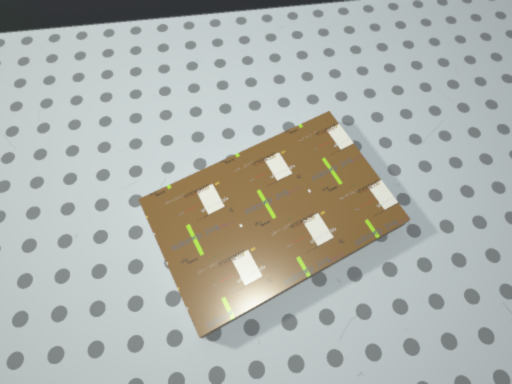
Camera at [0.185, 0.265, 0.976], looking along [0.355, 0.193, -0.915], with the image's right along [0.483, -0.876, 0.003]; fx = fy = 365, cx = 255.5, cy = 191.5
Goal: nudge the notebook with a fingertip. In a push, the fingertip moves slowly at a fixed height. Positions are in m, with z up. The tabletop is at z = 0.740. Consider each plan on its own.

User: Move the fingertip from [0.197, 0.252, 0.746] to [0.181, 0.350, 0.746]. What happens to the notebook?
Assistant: It slides, and turns clockwise by about 20° (seen from above).

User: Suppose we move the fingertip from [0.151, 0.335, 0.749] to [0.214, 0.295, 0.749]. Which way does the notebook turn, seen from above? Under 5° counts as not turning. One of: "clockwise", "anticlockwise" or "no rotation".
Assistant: anticlockwise
